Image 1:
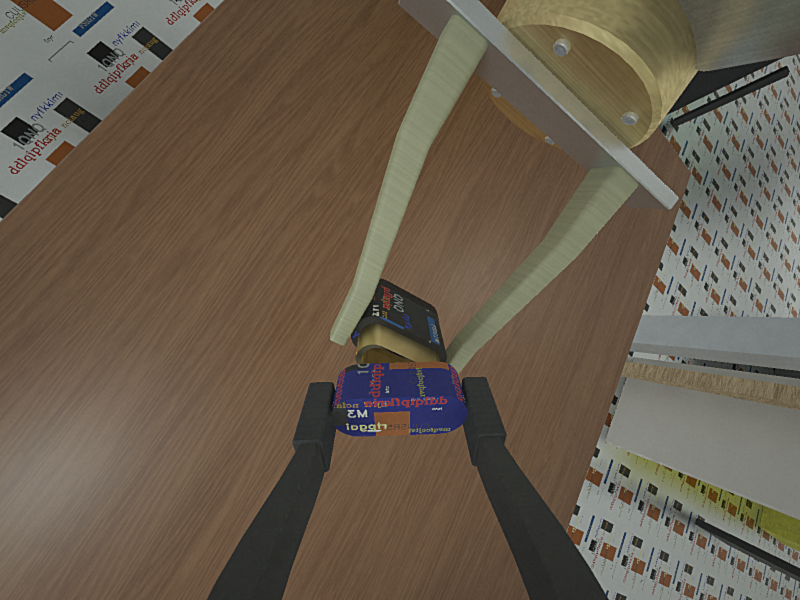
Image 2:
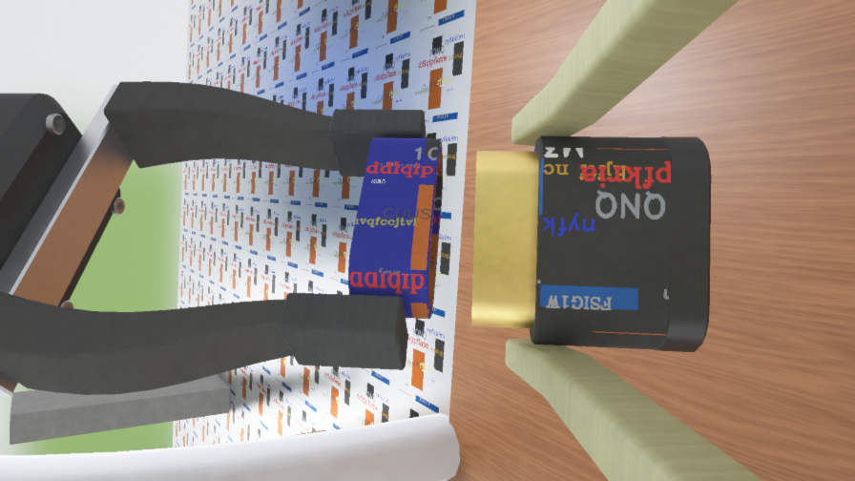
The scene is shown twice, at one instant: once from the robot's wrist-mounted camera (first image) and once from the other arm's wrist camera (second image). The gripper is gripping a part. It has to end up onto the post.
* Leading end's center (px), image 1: [398, 381]
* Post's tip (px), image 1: [401, 370]
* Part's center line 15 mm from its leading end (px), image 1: [399, 414]
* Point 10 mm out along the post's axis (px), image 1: [402, 389]
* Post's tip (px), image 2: [474, 238]
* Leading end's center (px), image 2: [436, 223]
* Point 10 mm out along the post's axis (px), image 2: [431, 237]
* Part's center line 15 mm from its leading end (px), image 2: [371, 222]
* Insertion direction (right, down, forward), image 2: [1.00, 0.03, -0.09]
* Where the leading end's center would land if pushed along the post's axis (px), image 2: [474, 225]
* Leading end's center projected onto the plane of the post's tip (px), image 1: [397, 365]
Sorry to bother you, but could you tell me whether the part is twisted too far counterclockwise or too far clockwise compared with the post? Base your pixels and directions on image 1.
Counterclockwise
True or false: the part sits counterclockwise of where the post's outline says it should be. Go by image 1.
True.
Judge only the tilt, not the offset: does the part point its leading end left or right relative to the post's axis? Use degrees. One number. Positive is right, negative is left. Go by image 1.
0
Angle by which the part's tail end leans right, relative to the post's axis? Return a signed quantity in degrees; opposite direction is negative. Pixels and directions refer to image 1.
0
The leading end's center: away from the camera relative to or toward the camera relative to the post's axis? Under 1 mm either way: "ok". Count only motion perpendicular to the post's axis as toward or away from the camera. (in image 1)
Toward
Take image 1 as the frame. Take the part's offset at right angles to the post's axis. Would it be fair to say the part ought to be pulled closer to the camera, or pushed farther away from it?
pushed
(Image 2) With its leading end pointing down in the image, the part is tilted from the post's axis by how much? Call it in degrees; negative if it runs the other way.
0
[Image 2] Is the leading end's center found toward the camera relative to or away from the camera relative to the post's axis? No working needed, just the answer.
Toward
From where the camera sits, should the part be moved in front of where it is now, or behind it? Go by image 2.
behind
